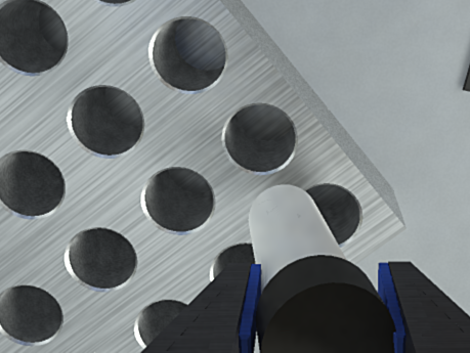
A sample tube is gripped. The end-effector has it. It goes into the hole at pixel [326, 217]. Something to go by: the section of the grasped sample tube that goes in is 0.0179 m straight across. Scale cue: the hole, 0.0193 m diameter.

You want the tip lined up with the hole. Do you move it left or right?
Right
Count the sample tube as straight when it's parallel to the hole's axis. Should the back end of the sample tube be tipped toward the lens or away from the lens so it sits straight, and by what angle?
Away from the lens, 7°
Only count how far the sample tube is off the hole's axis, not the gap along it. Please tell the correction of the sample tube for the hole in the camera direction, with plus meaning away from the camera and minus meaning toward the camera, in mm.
+5.5 mm
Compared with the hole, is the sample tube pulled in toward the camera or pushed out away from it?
Pulled in
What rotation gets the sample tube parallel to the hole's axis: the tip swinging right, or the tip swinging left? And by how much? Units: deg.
9° right
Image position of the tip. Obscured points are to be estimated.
(282, 217)
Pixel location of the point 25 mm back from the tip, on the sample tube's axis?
(296, 254)
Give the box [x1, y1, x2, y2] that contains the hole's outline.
[291, 185, 360, 248]
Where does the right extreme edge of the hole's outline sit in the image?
(360, 217)
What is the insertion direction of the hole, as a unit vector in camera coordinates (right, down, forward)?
[-0.01, -0.25, 0.97]
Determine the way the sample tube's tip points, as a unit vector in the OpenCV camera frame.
[-0.17, -0.12, 0.98]
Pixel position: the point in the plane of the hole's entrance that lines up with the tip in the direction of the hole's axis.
(284, 198)
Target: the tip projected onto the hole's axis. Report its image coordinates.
(327, 236)
